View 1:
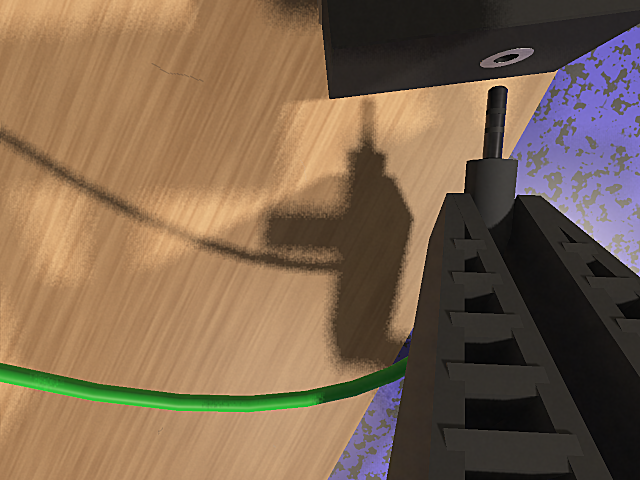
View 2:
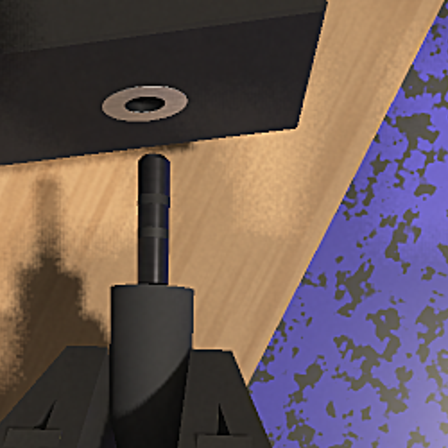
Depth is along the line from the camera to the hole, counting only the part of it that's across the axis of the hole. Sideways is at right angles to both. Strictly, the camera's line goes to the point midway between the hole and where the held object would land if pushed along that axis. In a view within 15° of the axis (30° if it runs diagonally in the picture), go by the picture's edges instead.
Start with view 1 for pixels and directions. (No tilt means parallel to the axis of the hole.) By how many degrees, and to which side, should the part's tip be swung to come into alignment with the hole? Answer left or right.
7.4 degrees, left
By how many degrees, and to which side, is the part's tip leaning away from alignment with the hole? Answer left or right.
7.4 degrees, right
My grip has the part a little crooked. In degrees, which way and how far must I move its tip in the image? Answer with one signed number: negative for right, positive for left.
7.4°
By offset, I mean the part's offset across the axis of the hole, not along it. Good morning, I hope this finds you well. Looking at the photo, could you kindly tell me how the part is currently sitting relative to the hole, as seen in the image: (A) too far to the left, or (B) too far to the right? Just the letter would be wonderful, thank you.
A
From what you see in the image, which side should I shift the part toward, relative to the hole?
The right
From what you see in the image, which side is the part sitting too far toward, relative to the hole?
The left
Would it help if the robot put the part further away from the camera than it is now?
No
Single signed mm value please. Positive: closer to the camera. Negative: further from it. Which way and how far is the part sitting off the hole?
-3
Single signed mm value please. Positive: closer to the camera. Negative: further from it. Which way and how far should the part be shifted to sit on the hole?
3
